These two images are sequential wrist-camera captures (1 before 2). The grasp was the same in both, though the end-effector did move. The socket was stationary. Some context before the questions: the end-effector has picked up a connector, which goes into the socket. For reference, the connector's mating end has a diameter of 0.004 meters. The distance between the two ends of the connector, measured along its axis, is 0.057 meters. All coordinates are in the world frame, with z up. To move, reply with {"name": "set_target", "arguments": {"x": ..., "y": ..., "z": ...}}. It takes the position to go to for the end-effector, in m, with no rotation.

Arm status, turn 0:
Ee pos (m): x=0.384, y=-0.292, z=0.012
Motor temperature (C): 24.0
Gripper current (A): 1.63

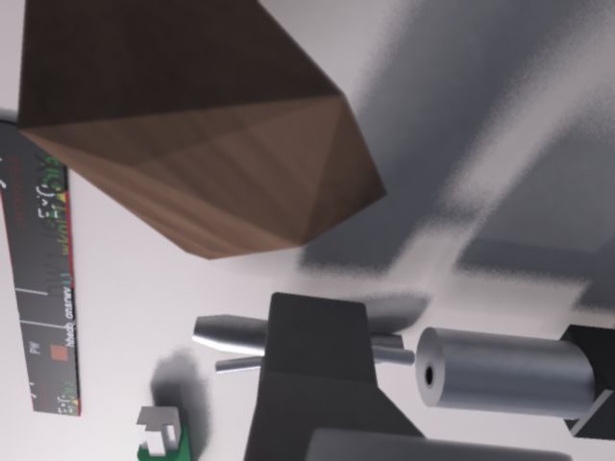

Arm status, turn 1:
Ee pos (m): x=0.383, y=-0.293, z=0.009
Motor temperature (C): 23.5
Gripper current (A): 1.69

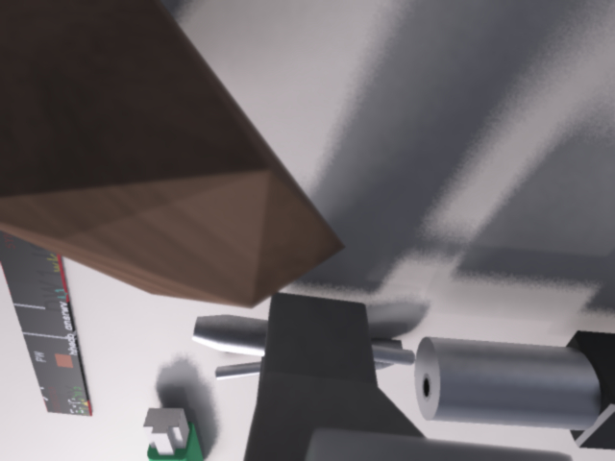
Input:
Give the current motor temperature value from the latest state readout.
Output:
23.5 C
